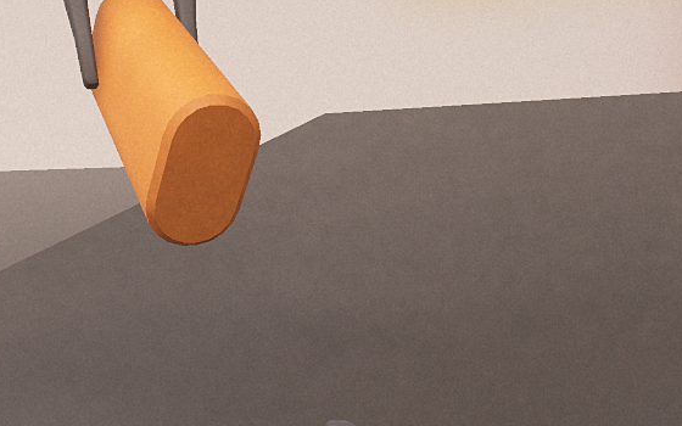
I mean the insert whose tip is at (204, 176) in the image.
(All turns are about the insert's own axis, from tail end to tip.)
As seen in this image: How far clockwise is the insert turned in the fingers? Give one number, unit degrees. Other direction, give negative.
18
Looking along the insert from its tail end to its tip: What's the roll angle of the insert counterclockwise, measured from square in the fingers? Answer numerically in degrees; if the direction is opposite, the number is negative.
18
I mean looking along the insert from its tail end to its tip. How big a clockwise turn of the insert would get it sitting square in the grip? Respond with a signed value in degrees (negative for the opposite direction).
18
